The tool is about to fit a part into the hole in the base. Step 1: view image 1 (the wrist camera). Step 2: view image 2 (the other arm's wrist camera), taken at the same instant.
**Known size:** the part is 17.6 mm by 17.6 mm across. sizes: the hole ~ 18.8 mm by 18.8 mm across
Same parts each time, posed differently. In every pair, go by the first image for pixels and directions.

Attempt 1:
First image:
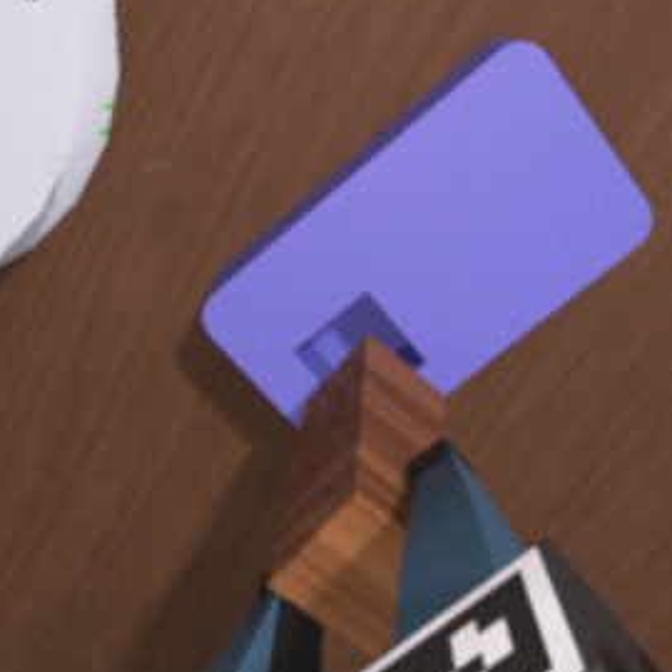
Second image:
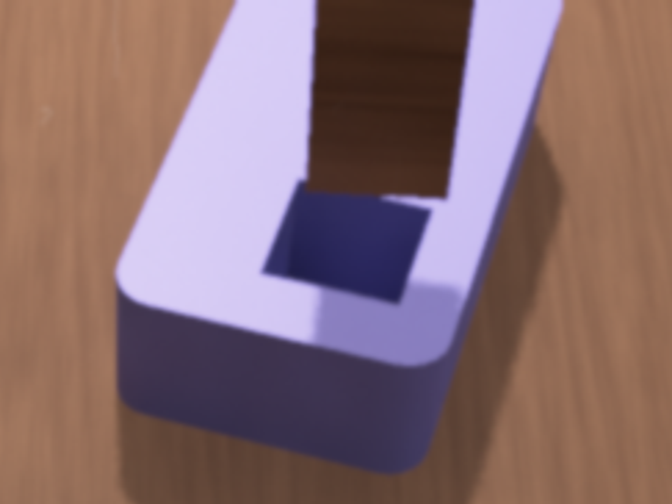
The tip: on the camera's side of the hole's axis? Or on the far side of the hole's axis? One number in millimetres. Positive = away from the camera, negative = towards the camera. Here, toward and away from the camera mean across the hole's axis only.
2.2
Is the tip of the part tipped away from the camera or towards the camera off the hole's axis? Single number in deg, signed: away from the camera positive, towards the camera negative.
-1
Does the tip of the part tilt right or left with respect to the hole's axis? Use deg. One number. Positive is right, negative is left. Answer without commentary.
4
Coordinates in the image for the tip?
[373, 396]
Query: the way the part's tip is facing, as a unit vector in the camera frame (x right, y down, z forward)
[0.00, -0.43, 0.90]

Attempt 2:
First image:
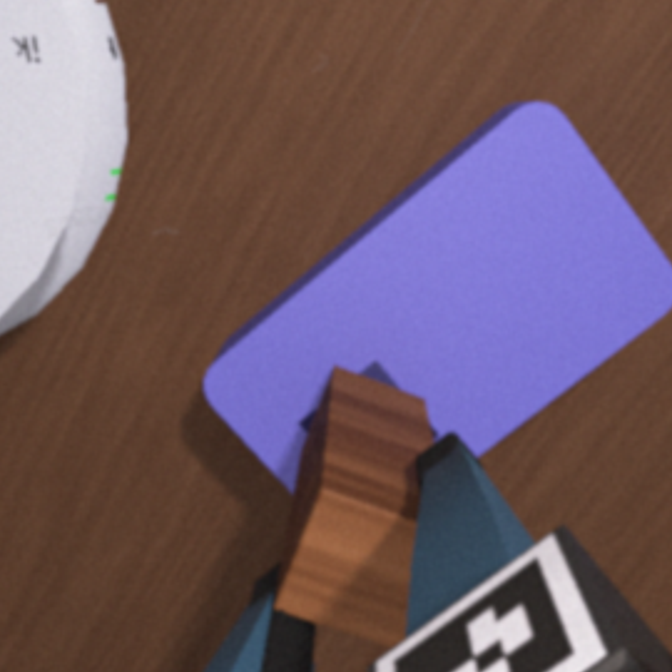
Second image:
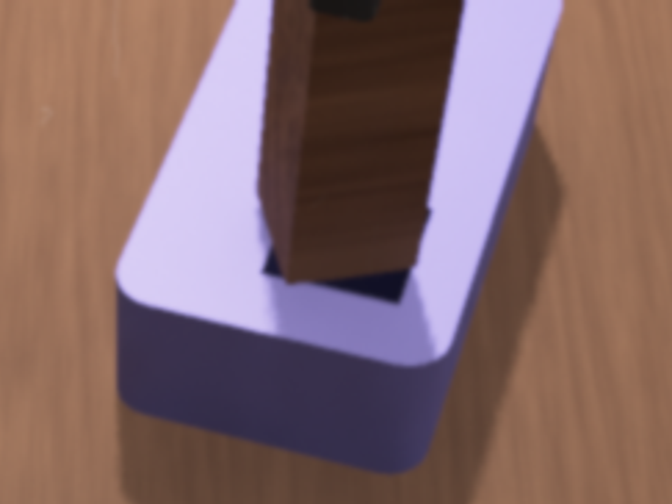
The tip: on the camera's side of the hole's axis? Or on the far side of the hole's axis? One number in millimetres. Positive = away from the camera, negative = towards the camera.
-1.4
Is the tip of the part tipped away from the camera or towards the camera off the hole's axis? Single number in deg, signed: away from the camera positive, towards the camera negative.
0
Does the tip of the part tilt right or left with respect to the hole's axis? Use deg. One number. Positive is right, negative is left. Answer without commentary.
0
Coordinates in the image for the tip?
[362, 424]
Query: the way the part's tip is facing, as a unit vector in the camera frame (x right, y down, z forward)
[-0.03, -0.33, 0.94]
